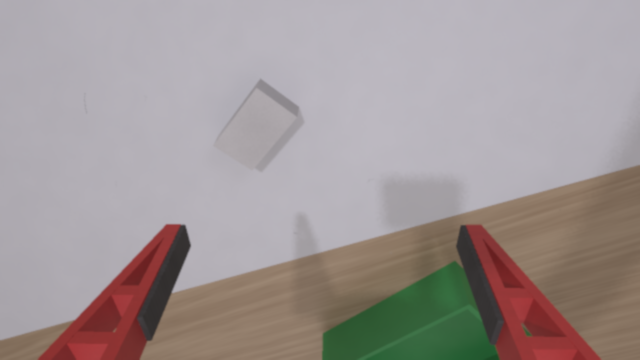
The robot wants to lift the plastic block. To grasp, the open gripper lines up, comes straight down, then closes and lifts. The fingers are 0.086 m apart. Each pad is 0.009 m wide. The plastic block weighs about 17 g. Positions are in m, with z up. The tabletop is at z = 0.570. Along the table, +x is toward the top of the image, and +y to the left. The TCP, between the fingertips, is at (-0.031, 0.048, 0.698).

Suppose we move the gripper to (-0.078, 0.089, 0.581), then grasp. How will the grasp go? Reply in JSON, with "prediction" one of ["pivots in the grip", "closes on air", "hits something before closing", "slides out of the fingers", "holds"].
{"prediction": "slides out of the fingers"}

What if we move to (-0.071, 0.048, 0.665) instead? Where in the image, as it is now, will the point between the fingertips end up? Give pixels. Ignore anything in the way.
(323, 252)

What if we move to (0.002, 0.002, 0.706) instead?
(499, 164)

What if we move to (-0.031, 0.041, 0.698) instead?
(341, 235)

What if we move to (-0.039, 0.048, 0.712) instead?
(320, 285)
